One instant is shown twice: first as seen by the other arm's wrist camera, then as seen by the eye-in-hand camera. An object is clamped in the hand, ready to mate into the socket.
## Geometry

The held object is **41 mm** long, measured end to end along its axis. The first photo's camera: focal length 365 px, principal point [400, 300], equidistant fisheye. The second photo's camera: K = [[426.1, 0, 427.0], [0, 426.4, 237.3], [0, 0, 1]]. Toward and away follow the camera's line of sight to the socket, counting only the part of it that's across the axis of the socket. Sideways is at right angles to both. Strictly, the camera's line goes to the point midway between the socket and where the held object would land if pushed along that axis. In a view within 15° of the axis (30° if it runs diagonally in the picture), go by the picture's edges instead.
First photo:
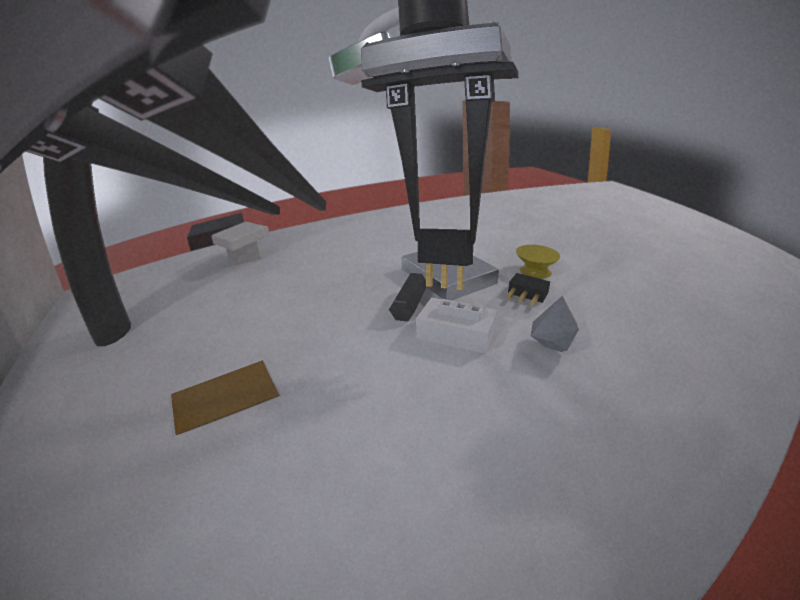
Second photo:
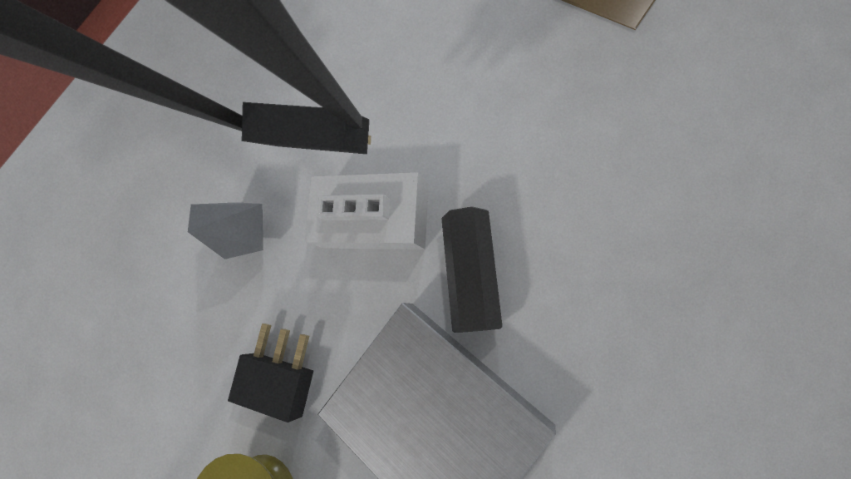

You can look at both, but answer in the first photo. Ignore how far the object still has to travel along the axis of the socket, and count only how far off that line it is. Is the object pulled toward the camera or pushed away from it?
pulled
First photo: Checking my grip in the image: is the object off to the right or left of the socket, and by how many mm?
Left, 12.5 mm
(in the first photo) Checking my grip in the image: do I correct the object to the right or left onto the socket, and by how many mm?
Right, 12.5 mm
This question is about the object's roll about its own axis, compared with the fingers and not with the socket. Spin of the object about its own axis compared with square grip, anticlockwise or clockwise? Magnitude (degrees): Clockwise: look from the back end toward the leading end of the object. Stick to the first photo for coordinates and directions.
Clockwise, 6°
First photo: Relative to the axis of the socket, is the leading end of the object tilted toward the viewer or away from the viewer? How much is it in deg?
Toward, 19°
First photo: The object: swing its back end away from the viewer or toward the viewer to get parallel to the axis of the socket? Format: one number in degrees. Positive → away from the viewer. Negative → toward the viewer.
-19
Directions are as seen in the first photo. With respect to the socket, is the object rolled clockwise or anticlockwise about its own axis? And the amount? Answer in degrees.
Clockwise, 6°
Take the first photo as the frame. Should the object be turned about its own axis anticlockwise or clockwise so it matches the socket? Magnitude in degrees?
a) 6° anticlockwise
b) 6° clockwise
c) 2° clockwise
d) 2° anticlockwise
a
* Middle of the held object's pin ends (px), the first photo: [444, 287]
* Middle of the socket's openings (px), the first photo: [460, 305]
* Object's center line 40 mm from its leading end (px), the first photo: [445, 230]
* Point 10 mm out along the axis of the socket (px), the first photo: [461, 294]
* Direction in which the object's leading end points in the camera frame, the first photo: [0.00, 0.98, 0.21]
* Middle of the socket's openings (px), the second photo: [349, 205]
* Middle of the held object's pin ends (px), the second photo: [340, 137]
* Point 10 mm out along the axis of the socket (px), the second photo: [339, 200]
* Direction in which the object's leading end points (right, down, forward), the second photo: [0.18, -0.13, 0.97]
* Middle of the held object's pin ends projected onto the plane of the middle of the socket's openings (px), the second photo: [365, 159]
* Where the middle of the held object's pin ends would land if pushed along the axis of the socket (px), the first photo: [443, 319]
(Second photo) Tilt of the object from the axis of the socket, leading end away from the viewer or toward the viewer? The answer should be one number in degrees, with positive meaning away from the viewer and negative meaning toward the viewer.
+14
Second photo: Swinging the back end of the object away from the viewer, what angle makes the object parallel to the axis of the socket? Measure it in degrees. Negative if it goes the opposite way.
+14
